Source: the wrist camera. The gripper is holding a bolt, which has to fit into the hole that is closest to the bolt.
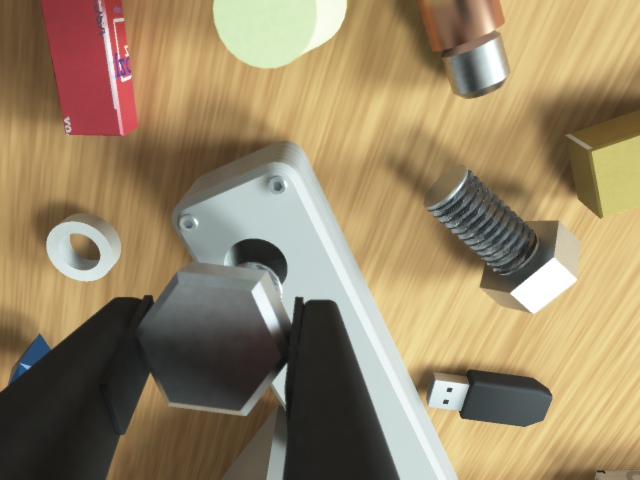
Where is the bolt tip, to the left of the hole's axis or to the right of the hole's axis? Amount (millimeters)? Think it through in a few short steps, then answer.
Tip at (252, 292), hole at (255, 267)
Gap along the axis ≈ 12.0 mm
Pushed straight in, it lands at (258, 269)
Its miss has a component of 3.7 px right
Scale that way ≈ 3.72 px/mm
Offset = 3.7 / 3.72 = 1.0 mm
Answer: Right, 1.0 mm
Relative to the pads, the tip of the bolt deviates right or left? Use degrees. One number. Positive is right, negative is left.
1
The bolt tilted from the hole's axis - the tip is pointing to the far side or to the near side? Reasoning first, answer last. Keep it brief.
If it were straight, the bolt would be seen about 32° from end-on
It's seen about 17° from end-on
Its tail end leans 32 - 17 = 15° to the near side, so its tip points to the far side
Answer: Far side
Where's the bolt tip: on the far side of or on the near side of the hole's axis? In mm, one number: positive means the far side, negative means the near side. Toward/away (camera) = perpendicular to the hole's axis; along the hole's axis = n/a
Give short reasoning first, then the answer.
Tip at (252, 292), hole at (255, 267)
Gap along the axis ≈ 12.0 mm
Pushed straight in, it lands at (258, 269)
Its miss has a component of 1.4 px to the far side
Scale that way ≈ 3.24 px/mm
Offset = 1.4 / 3.24 = 0.4 mm
Answer: 0.4
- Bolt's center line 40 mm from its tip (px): (212, 344)
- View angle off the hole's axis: 29 deg
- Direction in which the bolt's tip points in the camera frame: [0.05, -0.15, 0.99]
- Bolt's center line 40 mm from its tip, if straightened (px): (218, 402)
